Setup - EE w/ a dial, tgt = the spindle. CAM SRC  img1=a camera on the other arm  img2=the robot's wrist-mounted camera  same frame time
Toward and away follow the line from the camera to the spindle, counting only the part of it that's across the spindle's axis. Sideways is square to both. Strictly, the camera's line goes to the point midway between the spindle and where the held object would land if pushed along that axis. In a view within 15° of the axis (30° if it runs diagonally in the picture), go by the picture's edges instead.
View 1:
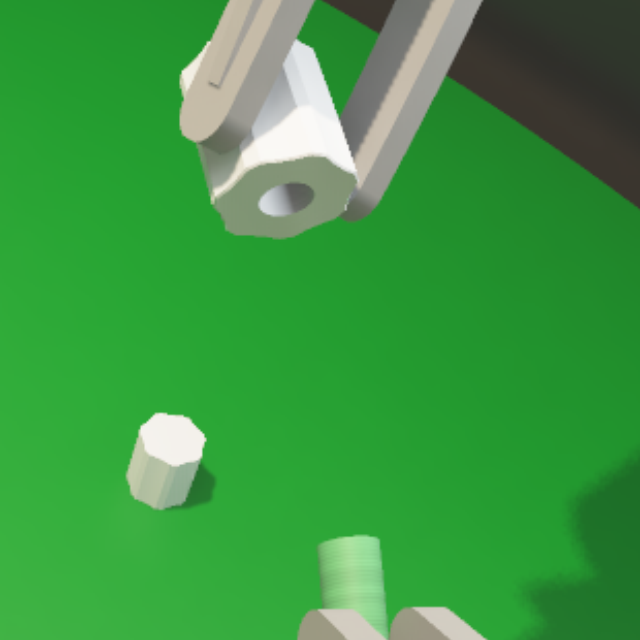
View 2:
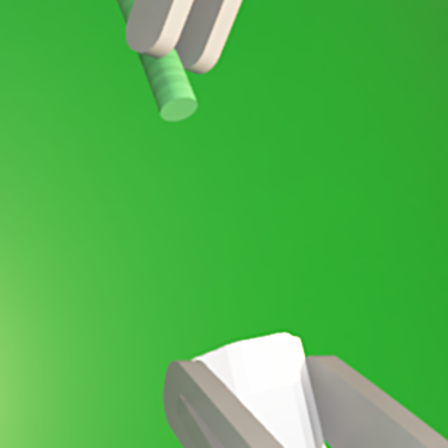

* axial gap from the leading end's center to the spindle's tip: 47.8 mm
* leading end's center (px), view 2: [240, 352]
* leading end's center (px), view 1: [286, 199]
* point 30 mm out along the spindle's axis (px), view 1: [317, 308]
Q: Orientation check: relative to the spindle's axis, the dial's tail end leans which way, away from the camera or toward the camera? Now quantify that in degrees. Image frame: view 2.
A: away, 5°
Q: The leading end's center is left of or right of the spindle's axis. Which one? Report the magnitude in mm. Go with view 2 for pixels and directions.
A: left, 2.7 mm
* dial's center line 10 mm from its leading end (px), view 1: [269, 140]
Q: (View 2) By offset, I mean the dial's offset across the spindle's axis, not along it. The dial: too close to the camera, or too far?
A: Too far
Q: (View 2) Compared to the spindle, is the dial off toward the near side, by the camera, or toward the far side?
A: Toward the far side, 2.0 mm.
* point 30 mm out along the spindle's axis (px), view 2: [226, 248]
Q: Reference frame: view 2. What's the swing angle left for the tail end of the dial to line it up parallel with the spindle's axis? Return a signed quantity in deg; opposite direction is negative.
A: -1
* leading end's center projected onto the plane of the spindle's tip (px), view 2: [168, 119]
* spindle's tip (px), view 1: [348, 544]
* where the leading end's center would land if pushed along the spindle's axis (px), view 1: [336, 551]
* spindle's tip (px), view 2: [178, 109]
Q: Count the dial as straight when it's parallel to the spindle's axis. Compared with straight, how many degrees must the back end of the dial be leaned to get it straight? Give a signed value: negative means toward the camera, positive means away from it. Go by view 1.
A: -2°
